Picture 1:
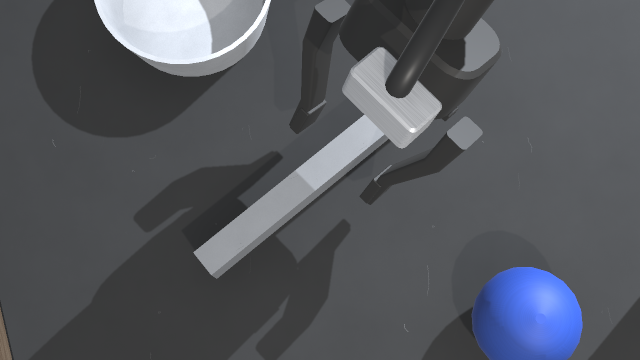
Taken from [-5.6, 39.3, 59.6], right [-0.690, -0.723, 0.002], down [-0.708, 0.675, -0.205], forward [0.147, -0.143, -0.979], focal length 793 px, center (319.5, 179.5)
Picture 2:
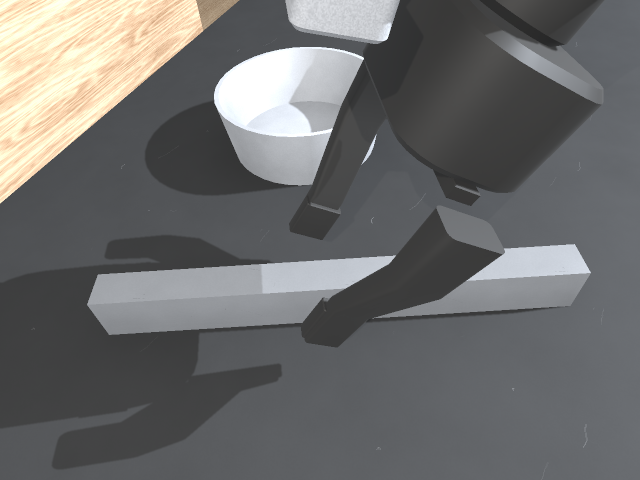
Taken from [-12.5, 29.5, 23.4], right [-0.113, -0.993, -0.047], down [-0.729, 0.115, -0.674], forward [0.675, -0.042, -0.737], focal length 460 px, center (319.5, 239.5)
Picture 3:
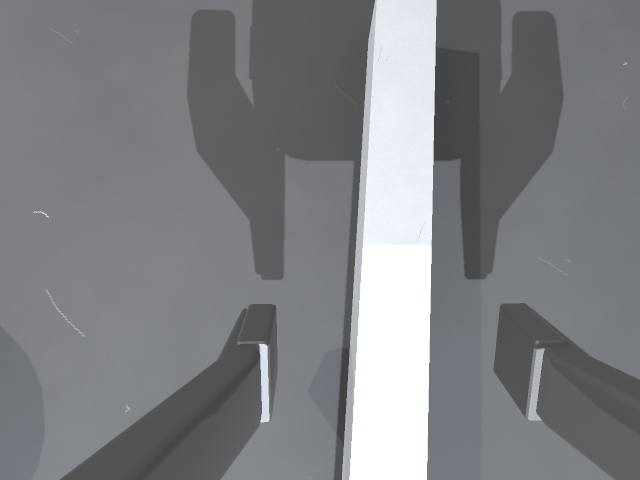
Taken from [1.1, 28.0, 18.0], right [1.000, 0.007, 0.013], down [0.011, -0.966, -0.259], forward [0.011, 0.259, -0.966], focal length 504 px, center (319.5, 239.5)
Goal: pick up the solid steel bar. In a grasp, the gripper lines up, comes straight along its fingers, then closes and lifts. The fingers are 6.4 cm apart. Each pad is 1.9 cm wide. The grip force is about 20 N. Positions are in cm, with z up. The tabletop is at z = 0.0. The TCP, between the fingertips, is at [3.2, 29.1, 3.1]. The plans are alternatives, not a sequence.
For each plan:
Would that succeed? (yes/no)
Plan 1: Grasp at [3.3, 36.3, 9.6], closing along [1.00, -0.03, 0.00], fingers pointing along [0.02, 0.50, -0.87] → no
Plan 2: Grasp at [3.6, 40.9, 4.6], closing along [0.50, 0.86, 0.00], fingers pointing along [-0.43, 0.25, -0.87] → no
